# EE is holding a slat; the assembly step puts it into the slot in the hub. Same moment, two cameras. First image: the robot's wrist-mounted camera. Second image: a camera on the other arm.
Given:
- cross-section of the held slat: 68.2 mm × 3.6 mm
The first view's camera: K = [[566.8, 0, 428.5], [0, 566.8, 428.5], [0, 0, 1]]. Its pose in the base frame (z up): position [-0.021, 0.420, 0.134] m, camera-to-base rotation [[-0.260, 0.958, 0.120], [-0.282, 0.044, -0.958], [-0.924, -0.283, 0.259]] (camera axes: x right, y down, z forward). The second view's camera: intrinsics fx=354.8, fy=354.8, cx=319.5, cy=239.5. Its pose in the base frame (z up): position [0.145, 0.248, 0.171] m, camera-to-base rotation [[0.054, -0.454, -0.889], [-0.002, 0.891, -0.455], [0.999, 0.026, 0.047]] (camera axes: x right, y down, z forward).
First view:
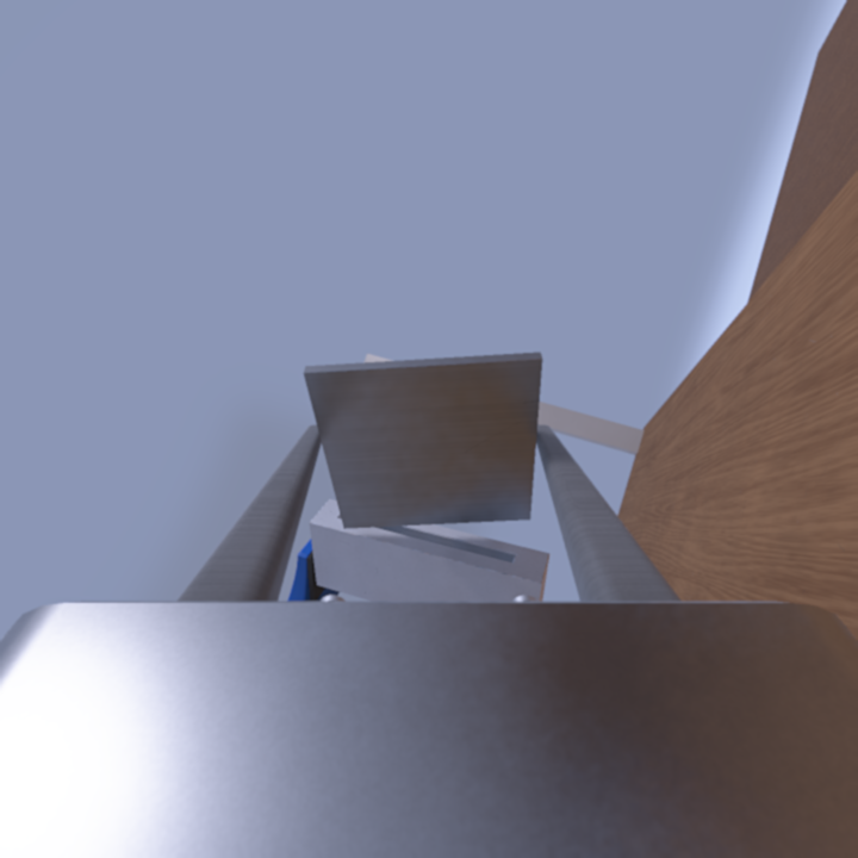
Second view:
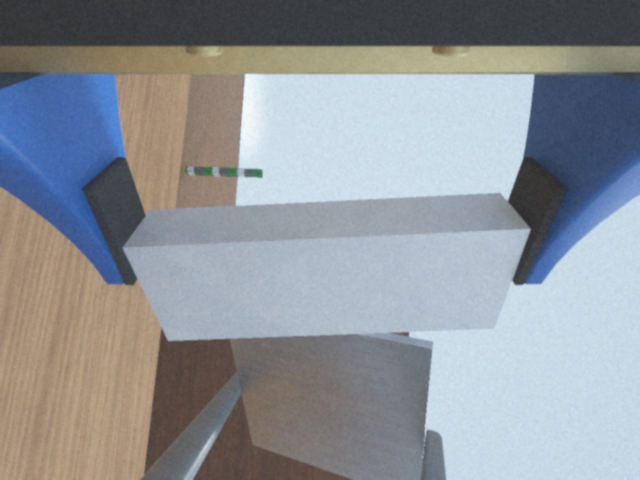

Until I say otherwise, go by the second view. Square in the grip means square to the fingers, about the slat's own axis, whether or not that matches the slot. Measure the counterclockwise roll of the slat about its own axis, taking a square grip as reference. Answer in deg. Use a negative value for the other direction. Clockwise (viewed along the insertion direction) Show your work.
Across its leading end, its midline runs from (226, 304) to (433, 345)
Square in the fingers, that would run from (225, 305) to (433, 344)
So it's rolled about 0°
So: 0
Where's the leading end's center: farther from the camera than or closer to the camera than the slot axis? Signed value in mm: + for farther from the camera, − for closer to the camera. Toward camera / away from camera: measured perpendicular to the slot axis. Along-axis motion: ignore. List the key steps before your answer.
The second view: leading end at (318, 322), slot at (332, 311)
The first view: leading end at (436, 520), slot at (423, 534)
Let g be the gap along the axis, d the offset away from the second view's camera, and s the offset to the right in the second view
s ≈ -4.5 mm
In the second view it looks 3.4 mm out along the axis: 0.67 g - 0.74 d - 0.02 s = 3.4
In the first view it looks 5.1 mm out along the axis: 0.76 g + 0.6 d + 0.26 s = 5.1
Solving: g = 6.9 mm, d = 1.7 mm
So: +1.7
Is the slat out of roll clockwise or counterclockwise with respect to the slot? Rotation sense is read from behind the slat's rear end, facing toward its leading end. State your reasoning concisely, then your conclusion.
Across its leading end, its midline runs from (226, 304) to (433, 345)
Matched to the slot, that would run from (210, 327) to (429, 318)
So it's rolled about 20° counterclockwise
So: counterclockwise
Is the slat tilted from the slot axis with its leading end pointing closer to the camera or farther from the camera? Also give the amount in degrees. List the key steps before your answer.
Leading end at (318, 322)
50 mm back along its center line: (327, 432)
If it were straight, that would be at (326, 407)
The difference has a component of 26.4 px closer to the camera
At about 2.62 px/mm, that's 26.4 / 2.62 = 10.1 mm
Its rear end leans asin(10.1 / 50) = 12° that way, so its leading end points farther from the camera
So: farther, 12°
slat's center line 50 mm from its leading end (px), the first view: (427, 416)
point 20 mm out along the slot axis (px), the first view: (423, 491)
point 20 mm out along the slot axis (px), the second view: (334, 352)
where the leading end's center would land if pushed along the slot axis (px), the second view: (317, 307)
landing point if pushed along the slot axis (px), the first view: (436, 535)
